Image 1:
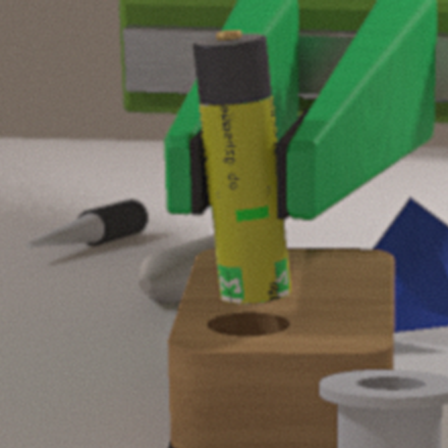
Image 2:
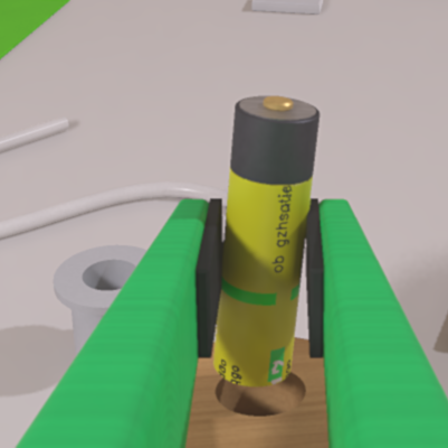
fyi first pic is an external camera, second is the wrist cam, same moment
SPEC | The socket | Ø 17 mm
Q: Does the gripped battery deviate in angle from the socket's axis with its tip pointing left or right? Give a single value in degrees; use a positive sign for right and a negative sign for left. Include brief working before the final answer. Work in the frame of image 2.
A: Tip at [252, 366]
50 mm back along its center line: [277, 107]
If it were straight, that would be at [248, 105]
The difference has a component of 29.3 px right
At about 6.0 px/mm, that's 29.3 / 6.0 = 4.9 mm
Its back end leans asin(4.9 / 50) = 6° that way, so its tip points left
Answer: -6
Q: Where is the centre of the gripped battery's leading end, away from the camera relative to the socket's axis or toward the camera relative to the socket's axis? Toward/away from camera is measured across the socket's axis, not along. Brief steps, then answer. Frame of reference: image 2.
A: Image 2: tip at [252, 366], socket at [260, 390]
Image 1: tip at [256, 295], socket at [248, 324]
Let g be the gap along the axis, d the offset away from image 2's camera, and s the offset to the right in image 2
s ≈ -1.5 mm
In image 2 it looks 4.2 mm out along the axis: 0.84 g + 0.54 d = 4.2
In image 1 it looks 5.6 mm out along the axis: 0.96 g - 0.28 d + 0.05 s = 5.6
Solving: g = 5.6 mm, d = -1.0 mm
Answer: Toward
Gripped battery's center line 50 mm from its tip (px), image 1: [229, 39]
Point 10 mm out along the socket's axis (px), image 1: [248, 275]
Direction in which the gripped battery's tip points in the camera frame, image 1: [0.10, 0.91, 0.40]
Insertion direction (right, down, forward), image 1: [0.00, 0.91, 0.42]
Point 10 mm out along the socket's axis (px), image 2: [260, 343]
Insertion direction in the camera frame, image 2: [0.00, 0.94, 0.34]
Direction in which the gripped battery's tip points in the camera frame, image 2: [-0.10, 0.93, 0.34]
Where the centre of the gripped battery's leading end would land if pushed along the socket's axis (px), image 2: [252, 393]
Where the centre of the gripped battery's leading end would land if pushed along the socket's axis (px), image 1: [256, 323]
